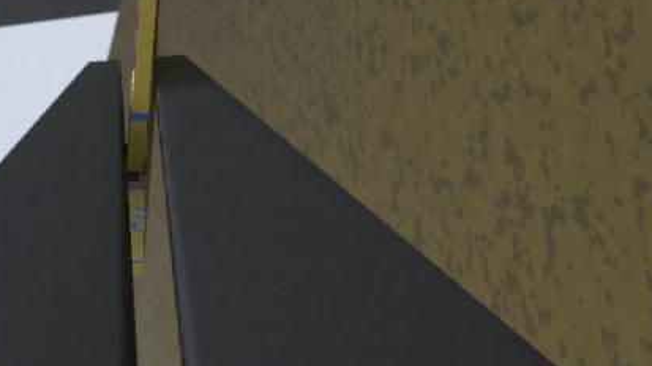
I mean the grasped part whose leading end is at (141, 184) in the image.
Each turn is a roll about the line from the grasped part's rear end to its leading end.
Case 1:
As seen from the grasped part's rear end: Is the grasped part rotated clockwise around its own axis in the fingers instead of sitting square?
yes
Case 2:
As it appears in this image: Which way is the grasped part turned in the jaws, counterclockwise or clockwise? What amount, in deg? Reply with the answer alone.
clockwise, 8°
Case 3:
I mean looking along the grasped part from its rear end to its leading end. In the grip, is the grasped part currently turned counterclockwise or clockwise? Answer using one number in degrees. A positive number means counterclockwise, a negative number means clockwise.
-8
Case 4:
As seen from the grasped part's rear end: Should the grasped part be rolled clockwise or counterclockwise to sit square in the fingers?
counterclockwise
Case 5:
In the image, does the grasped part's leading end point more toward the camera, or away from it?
away
